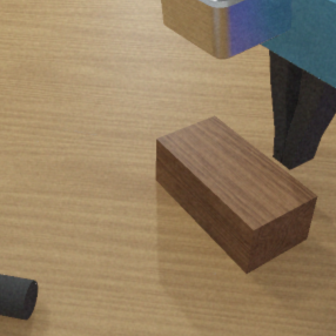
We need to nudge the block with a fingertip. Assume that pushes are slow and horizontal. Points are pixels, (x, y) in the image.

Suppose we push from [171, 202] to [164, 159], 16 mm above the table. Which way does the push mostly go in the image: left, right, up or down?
up

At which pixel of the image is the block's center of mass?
[229, 187]

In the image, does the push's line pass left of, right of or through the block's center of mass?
Left of it

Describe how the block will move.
It slides, and turns clockwise by about 15° (seen from above).
